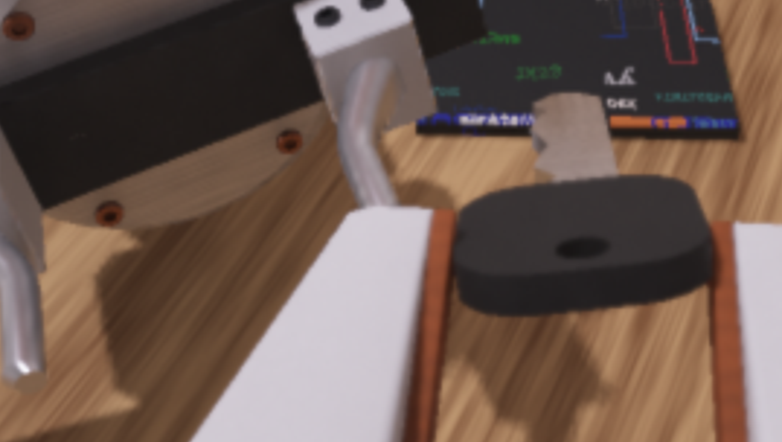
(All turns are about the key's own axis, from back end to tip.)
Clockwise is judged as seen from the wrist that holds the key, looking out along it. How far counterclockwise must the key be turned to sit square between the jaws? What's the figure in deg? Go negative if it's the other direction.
-7
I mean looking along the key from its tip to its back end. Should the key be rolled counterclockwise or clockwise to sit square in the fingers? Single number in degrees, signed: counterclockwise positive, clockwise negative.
7
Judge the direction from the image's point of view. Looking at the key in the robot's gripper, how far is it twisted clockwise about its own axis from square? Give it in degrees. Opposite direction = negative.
-7
